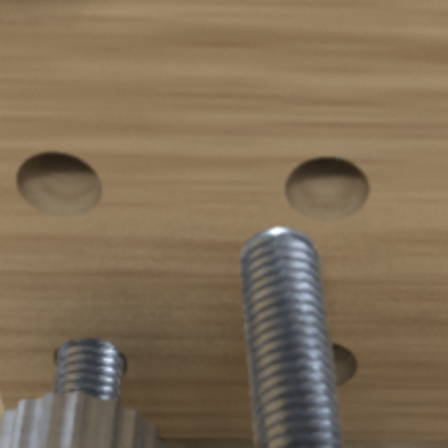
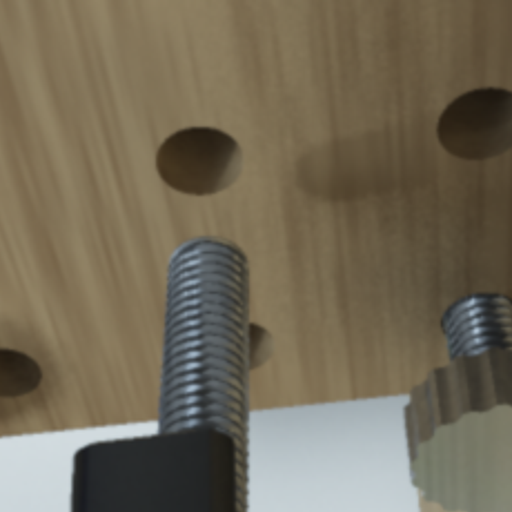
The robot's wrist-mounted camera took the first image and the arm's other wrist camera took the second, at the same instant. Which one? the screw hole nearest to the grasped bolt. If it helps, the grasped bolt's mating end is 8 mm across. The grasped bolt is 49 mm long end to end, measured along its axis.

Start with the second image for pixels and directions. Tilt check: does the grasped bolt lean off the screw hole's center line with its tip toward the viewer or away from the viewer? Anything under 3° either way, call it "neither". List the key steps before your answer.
If it were straight, the grasped bolt would be seen about 45° from end-on
It's seen about 40° from end-on
Its tail end leans 45 - 40 = 5° toward the viewer, so its tip points away from the viewer
So: away
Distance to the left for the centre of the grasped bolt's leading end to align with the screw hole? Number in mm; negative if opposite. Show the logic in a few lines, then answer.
Tip at (208, 265), screw hole at (199, 161)
Gap along the axis ≈ 9.4 mm
Pushed straight in, it lands at (207, 198)
Its miss has a component of 7.3 px to the right
Scale that way ≈ 10.19 px/mm
Offset = 7.3 / 10.19 = 0.7 mm
So: 0.7
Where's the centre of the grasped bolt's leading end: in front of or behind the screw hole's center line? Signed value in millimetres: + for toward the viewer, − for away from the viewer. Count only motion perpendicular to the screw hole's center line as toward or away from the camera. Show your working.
The second image: tip at (208, 265), screw hole at (199, 161)
The first image: tip at (279, 255), screw hole at (327, 189)
Let g be the gap along the axis, d the offset away from the second image's camera, and s the offset to the right in the second image
s ≈ 0.7 mm
In the second image it looks 9.6 mm out along the axis: 0.66 g + 0.76 d = 9.6
In the first image it looks -4.7 mm across the axis (right is positive): -0.99 d - 0.17 s = -4.7
Solving: g = 9.2 mm, d = 4.6 mm
So: -4.6
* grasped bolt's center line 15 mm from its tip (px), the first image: (291, 370)
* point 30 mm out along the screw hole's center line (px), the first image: (328, 421)
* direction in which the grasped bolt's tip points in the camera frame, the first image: [-0.09, -0.81, 0.57]
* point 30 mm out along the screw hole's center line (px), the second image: (202, 401)
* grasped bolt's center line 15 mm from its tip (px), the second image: (204, 376)
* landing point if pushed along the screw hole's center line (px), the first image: (280, 189)
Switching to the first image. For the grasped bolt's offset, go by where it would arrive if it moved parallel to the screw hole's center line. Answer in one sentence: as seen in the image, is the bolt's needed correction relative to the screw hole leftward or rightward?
Its needed correction is rightward.
